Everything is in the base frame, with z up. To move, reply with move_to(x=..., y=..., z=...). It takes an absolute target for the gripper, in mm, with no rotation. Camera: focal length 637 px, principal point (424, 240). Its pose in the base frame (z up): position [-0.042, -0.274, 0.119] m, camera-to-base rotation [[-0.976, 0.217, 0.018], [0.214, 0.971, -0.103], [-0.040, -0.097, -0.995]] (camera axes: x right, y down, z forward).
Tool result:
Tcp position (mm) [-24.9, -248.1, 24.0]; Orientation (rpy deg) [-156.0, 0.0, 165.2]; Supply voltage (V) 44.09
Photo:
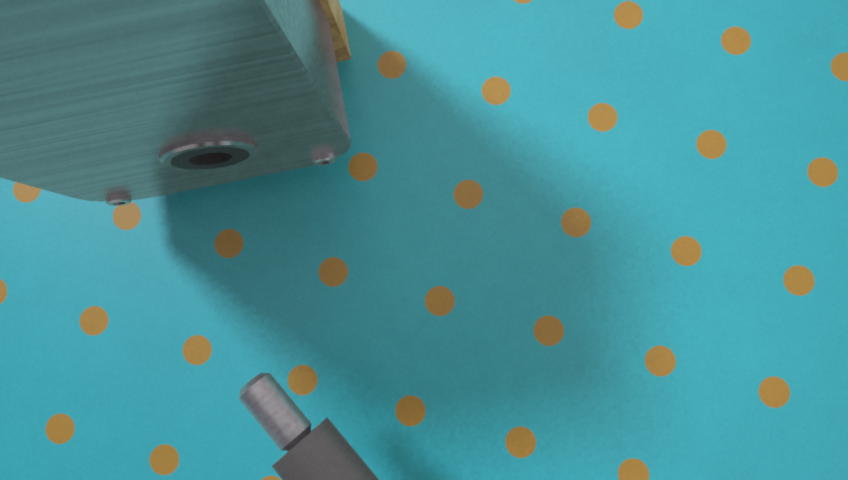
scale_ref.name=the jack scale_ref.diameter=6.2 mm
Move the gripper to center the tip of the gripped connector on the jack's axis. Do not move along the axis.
move_to(x=-24.4, y=-248.1, z=24.4)
